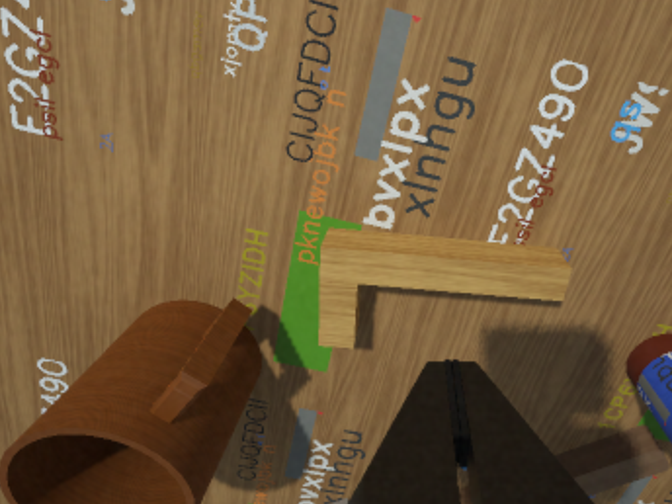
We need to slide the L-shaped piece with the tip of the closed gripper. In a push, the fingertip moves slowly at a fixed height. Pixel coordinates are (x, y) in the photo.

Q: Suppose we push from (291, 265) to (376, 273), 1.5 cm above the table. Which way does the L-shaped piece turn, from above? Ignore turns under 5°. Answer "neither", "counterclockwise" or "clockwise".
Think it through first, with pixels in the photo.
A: In the photo, it goes mostly right.
The center of mass is at (417, 273).
The push's line passes through the center of mass.
Pushing right, through the center of mass, slides it with almost no turn.
Answer: neither
